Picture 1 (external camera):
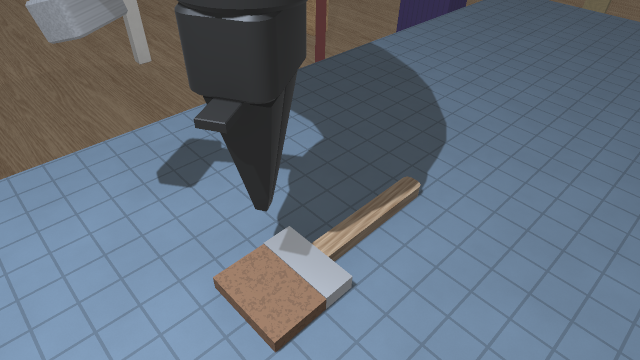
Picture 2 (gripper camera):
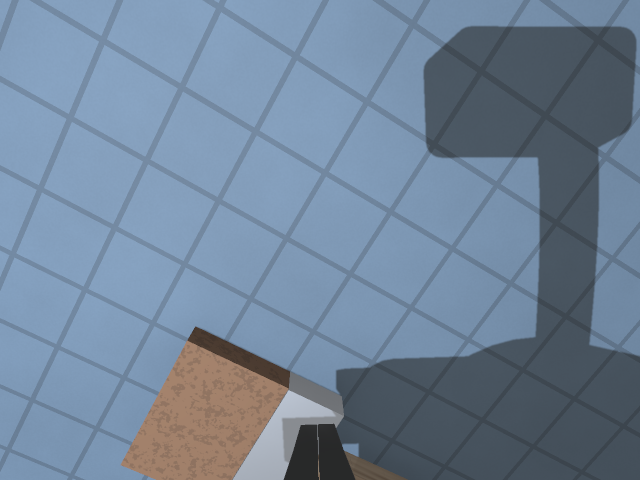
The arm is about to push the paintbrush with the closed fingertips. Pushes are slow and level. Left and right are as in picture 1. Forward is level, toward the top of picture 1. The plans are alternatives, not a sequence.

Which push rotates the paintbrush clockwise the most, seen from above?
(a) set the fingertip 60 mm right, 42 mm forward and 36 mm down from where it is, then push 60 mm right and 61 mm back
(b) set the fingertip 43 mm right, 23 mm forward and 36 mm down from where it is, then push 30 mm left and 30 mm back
(a)

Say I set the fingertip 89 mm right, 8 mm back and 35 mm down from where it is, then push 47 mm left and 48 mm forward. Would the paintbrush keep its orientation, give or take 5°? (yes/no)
no

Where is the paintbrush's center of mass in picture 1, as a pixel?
[317, 256]

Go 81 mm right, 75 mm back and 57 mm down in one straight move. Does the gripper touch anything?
Yes.

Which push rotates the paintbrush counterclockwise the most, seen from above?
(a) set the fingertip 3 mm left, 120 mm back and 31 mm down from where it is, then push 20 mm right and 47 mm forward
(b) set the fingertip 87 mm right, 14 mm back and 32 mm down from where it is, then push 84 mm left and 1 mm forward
(b)

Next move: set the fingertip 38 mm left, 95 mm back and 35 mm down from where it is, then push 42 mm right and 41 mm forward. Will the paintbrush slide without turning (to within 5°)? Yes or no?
Yes
